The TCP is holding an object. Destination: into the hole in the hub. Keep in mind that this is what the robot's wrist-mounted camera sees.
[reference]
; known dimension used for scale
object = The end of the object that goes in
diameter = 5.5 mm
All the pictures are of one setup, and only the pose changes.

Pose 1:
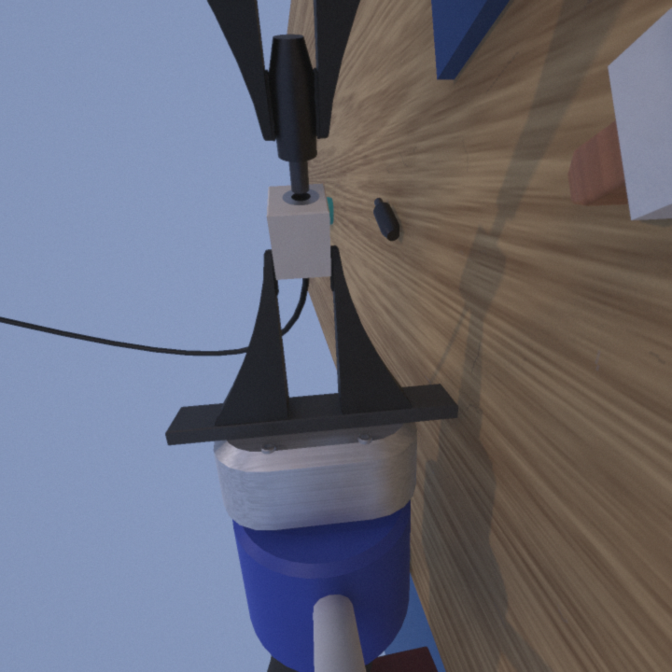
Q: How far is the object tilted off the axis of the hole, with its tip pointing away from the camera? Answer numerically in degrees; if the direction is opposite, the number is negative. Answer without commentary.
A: 0
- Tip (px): x=300, y=192
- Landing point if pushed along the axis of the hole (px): x=300, y=196
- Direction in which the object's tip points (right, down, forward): [0.01, 0.70, 0.72]

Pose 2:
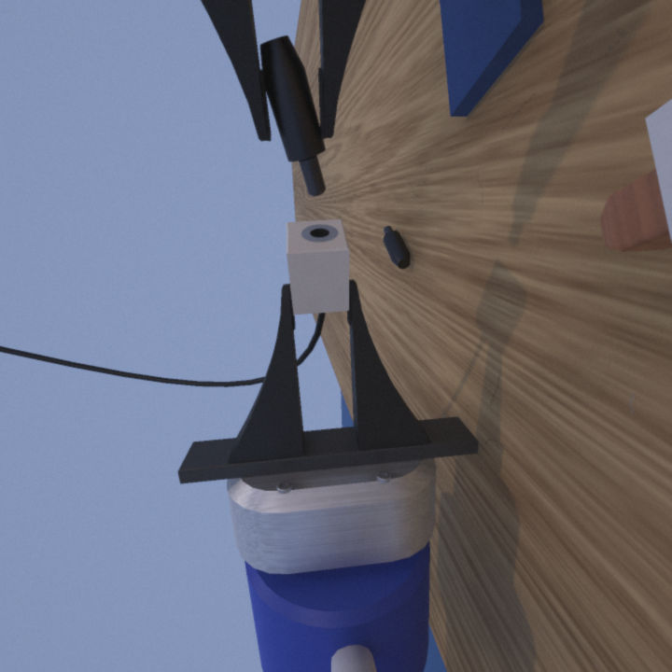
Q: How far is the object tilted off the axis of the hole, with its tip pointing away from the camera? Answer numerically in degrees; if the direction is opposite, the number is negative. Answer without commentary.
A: -8
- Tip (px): x=318, y=193
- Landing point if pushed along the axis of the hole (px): x=319, y=225
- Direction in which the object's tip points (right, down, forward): [0.26, 0.78, 0.56]
